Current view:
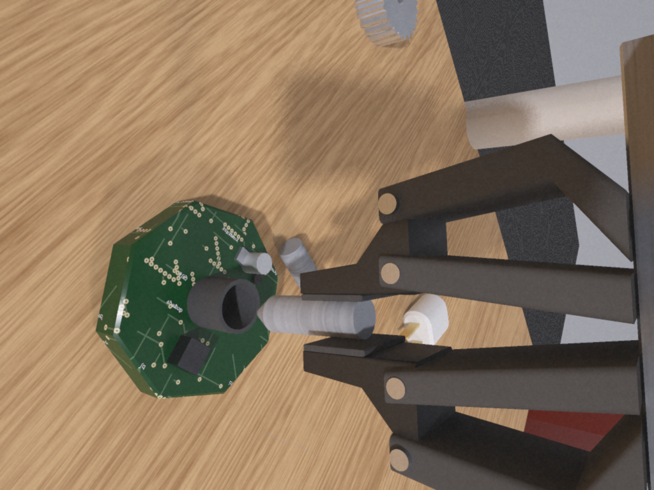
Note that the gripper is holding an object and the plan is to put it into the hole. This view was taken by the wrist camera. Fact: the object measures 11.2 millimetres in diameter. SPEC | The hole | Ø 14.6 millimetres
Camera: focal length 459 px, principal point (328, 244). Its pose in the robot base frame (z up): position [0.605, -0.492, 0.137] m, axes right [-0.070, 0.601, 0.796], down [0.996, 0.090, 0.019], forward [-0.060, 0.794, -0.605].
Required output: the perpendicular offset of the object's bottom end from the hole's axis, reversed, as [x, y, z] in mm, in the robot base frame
[-1.4, -2.9, 0.0]

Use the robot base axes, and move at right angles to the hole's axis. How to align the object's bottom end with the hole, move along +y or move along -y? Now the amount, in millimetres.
-y, 2.9 mm

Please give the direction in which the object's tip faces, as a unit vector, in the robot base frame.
[0.07, -0.01, -1.00]

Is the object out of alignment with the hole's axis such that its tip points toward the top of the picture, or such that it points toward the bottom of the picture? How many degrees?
down, 4°

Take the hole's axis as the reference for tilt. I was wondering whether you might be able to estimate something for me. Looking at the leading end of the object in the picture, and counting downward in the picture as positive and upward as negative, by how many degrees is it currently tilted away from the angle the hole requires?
+4°

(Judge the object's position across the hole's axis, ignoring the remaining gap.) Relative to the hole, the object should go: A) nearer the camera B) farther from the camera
A

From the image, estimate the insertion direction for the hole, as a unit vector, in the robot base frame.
[0.00, 0.00, -1.00]
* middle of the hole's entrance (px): (240, 306)
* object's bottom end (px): (259, 312)
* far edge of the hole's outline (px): (256, 308)
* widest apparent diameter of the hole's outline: 47 px
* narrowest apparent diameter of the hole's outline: 34 px
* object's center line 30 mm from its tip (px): (338, 316)
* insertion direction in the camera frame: [-0.80, -0.02, 0.60]
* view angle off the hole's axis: 43°
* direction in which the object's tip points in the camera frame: [-0.80, 0.05, 0.59]
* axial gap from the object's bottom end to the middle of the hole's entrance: 6.1 mm
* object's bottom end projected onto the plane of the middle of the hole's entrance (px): (246, 310)
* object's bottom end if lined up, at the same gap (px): (253, 308)
